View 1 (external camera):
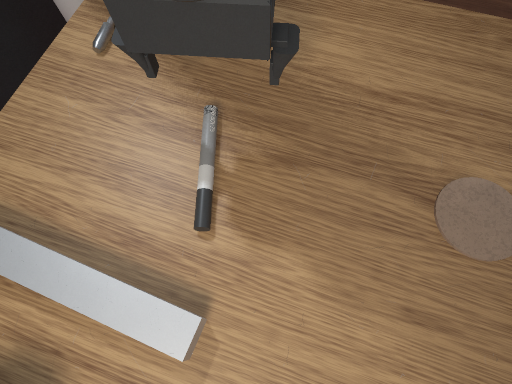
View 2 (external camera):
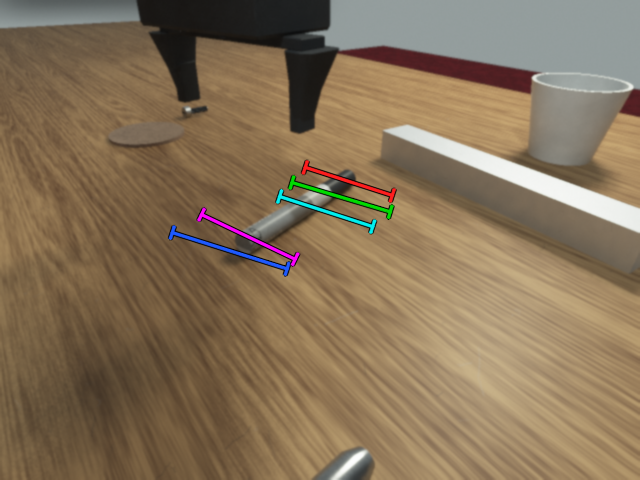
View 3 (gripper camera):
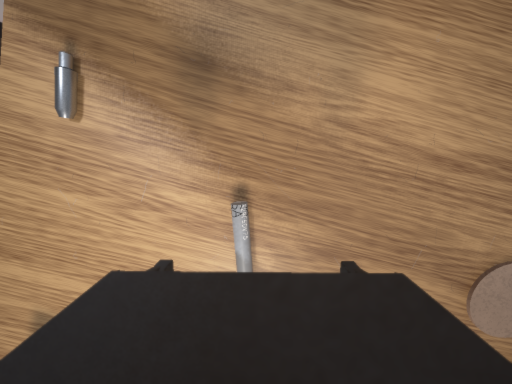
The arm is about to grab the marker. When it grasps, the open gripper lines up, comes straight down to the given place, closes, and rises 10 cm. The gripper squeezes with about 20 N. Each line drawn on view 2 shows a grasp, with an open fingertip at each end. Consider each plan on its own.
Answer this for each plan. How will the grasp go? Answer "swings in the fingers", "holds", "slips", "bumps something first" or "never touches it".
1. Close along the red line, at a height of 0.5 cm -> holds
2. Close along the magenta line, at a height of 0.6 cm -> holds
